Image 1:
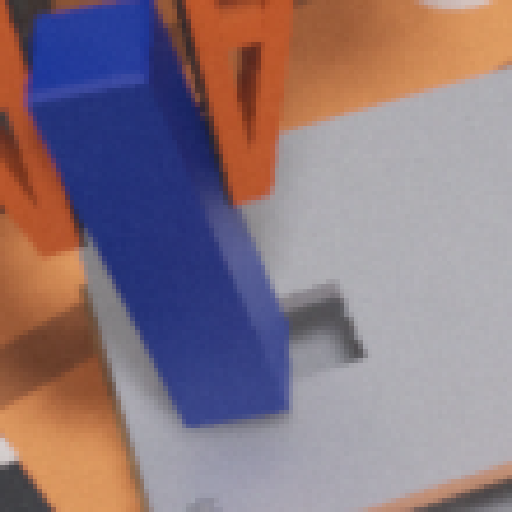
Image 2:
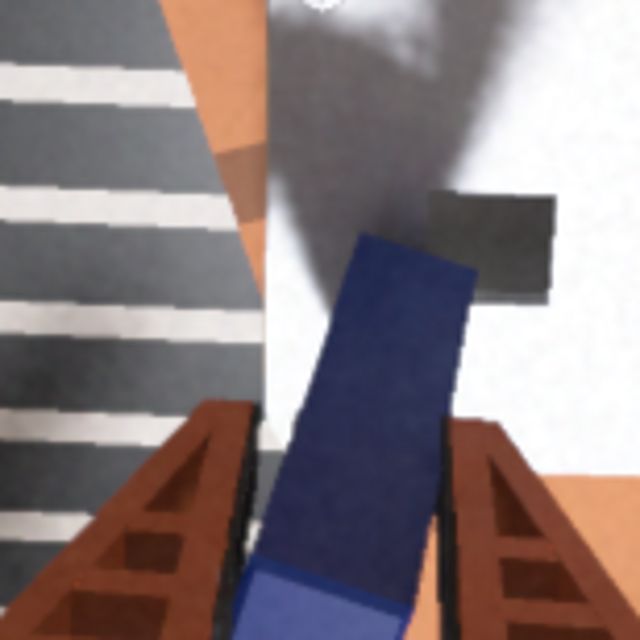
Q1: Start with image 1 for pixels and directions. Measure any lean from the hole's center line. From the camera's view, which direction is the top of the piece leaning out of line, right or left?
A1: Left
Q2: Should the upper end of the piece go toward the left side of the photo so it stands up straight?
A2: No
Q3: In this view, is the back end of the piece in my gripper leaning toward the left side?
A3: Yes
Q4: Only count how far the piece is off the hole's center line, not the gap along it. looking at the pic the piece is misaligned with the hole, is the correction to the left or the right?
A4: to the right
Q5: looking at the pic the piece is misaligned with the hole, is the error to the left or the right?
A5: to the left
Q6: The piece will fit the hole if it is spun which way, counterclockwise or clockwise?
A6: counterclockwise
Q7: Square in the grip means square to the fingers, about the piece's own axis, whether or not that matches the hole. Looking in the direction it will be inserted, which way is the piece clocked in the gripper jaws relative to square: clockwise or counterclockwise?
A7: Clockwise
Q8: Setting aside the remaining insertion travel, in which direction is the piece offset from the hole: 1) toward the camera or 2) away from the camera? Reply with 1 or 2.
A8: 1
